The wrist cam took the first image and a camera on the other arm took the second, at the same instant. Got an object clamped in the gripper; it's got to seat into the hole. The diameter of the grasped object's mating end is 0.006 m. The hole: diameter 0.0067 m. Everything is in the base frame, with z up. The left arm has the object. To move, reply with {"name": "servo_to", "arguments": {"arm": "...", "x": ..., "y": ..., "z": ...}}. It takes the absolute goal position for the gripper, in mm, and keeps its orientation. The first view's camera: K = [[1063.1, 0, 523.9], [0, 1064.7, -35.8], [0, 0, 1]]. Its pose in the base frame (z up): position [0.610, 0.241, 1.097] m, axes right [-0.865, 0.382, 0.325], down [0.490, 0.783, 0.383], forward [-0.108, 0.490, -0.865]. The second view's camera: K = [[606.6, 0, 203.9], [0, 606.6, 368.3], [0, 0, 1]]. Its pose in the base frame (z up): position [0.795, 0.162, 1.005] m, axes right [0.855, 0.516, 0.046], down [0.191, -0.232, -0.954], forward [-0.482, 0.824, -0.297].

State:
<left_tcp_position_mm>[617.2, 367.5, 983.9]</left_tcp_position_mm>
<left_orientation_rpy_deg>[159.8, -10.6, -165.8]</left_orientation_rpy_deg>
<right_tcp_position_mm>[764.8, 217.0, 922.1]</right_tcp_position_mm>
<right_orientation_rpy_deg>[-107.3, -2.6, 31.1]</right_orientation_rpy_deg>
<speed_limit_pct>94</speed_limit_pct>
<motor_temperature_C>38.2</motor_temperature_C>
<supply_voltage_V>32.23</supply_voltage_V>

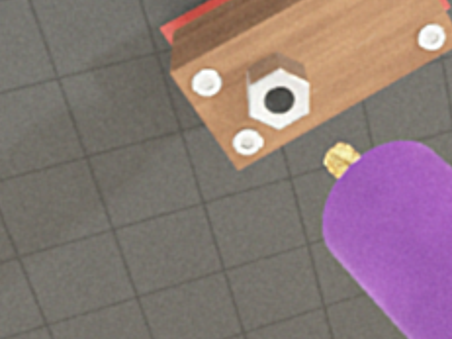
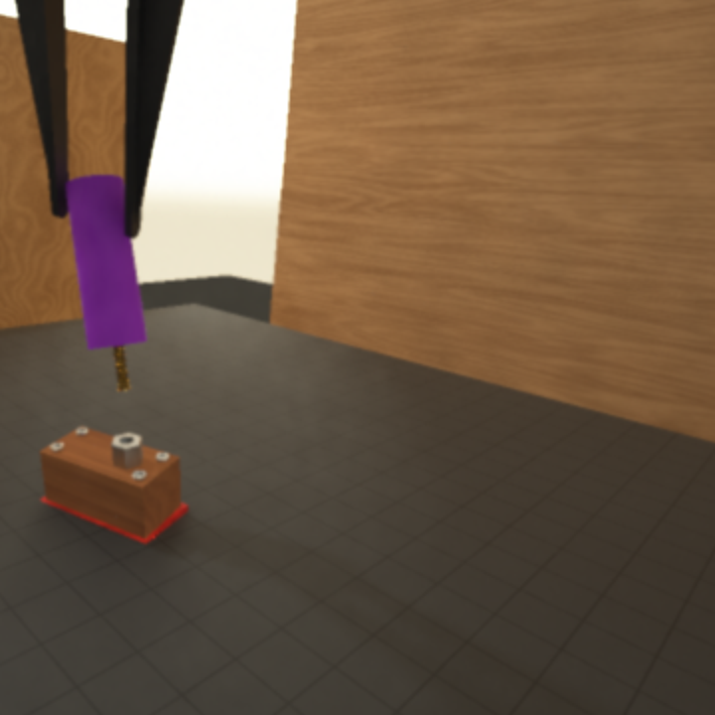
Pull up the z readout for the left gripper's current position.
983.9 mm
